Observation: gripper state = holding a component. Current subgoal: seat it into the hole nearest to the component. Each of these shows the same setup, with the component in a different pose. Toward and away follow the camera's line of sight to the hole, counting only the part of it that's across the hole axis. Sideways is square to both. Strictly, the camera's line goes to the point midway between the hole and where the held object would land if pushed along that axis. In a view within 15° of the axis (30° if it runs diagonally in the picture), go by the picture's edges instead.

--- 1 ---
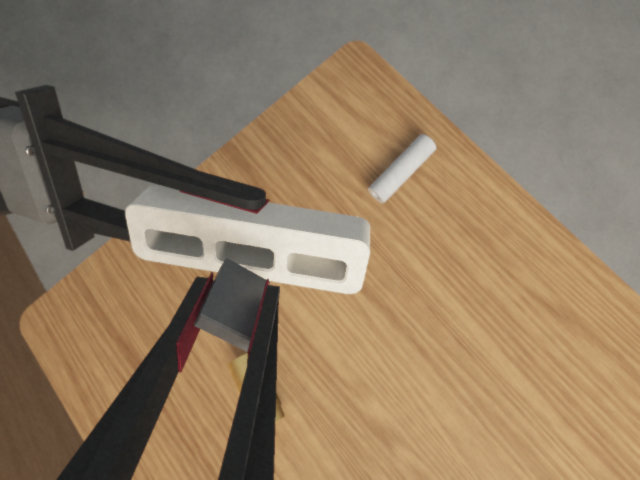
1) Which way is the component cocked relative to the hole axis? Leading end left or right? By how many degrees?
Left, 3 degrees
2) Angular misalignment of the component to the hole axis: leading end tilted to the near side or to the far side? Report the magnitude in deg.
Far side, 7 degrees
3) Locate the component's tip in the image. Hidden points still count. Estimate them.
[245, 274]
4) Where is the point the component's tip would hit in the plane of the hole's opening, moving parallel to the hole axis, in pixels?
[251, 261]

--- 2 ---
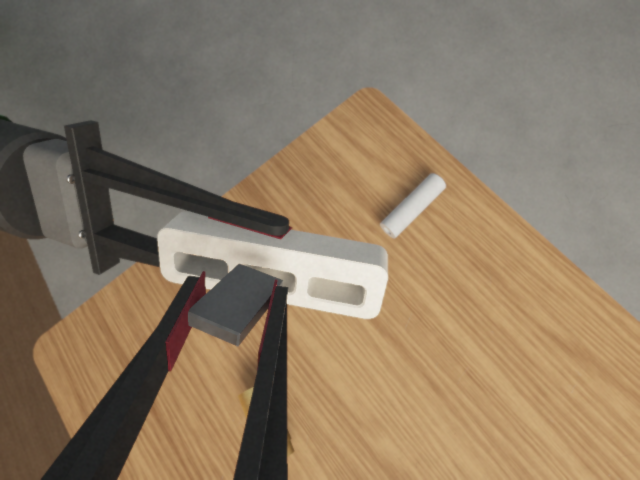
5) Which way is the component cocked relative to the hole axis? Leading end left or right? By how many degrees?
Right, 11 degrees
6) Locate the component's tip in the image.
[260, 276]
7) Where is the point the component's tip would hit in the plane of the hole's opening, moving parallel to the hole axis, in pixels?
[267, 262]

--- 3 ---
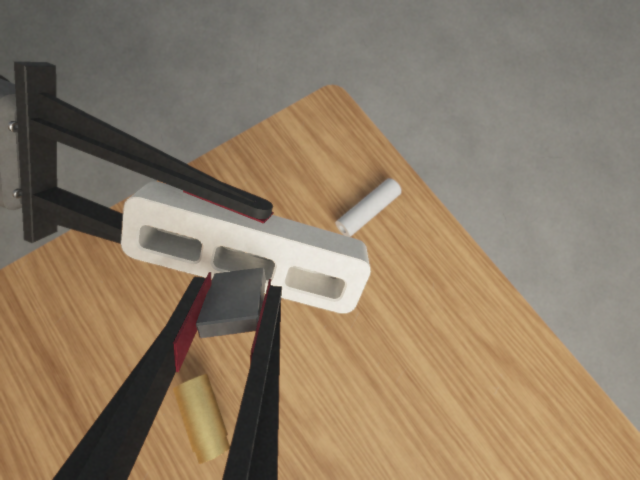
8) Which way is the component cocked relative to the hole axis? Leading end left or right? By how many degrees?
Left, 4 degrees
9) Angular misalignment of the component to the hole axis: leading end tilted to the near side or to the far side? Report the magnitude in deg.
Far side, 6 degrees
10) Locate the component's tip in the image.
[240, 276]
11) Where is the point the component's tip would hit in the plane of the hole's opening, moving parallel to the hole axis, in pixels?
[242, 270]
